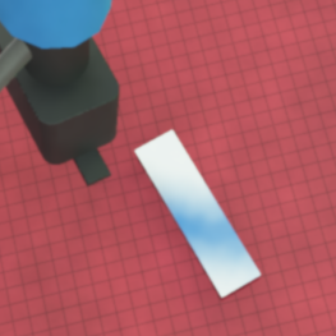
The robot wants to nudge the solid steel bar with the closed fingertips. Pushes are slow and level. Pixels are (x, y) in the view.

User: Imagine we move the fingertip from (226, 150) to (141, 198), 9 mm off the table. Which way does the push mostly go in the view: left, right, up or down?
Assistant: left

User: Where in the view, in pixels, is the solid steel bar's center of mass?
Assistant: (196, 214)

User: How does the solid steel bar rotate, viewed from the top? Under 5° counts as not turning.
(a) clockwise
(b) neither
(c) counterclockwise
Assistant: c
